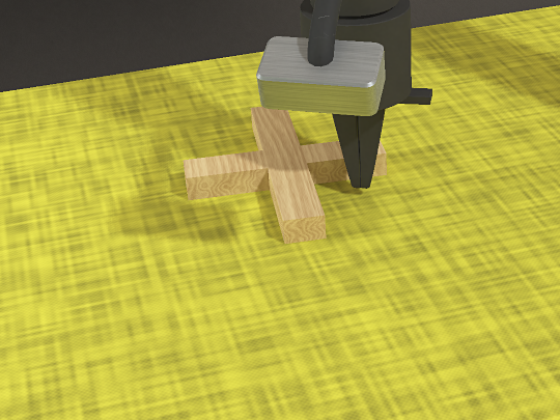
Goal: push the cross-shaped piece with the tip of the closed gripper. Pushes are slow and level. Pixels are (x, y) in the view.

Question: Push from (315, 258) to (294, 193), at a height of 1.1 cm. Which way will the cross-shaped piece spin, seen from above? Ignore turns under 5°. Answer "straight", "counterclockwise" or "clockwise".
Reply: straight
